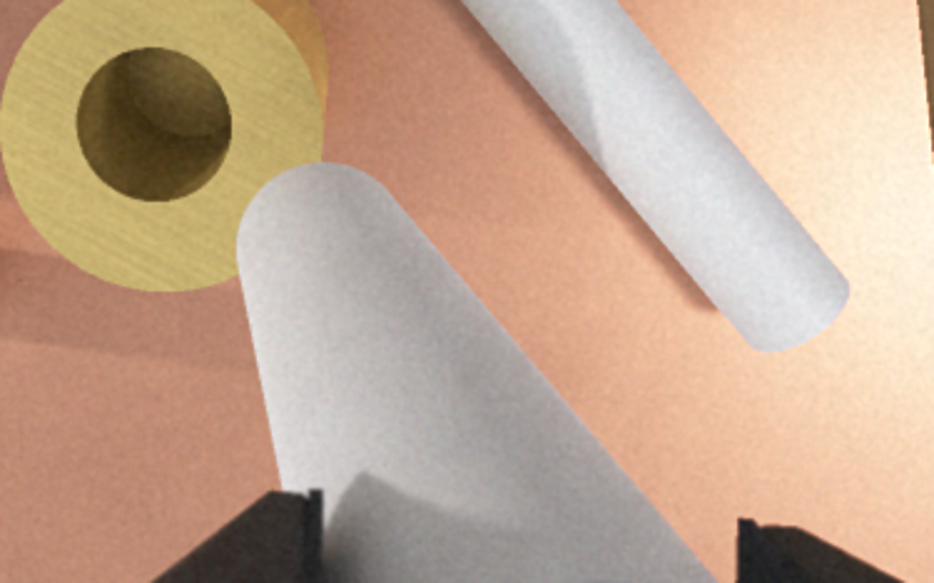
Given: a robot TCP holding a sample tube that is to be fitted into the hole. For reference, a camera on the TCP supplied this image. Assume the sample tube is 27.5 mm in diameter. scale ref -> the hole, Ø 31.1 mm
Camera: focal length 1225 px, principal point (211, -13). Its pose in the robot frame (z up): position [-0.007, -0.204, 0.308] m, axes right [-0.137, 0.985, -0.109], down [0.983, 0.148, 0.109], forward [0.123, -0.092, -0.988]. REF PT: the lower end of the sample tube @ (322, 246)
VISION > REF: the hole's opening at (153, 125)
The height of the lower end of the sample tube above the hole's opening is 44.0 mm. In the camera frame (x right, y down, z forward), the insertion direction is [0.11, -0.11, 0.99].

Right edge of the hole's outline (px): (232, 127)
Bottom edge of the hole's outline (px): (153, 202)
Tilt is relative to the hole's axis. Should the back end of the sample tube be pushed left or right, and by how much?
Left, 8.1°
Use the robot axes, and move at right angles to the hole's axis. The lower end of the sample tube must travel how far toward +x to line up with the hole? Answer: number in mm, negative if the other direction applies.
-4.2
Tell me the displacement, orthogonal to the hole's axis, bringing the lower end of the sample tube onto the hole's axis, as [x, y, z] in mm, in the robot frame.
[-4.2, -35.0, 0.0]
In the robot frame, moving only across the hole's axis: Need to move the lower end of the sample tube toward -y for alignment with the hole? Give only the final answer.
Yes
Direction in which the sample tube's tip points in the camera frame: [-0.03, -0.04, 1.00]
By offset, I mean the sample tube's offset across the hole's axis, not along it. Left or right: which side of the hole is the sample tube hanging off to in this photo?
right
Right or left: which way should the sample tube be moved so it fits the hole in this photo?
left
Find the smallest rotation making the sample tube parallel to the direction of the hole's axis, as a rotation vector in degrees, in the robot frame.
[7, 5, 0]
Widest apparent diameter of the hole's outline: 158 px
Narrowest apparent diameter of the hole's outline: 152 px
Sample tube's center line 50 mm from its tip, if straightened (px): (313, 380)
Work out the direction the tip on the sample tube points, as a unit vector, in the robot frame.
[0.09, -0.13, -0.99]
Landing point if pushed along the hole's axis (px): (326, 174)
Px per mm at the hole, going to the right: 5.0
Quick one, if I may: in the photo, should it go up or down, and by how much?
Up, 9.0 mm
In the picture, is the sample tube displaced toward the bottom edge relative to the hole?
Yes
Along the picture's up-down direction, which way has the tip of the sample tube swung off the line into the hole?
Downward
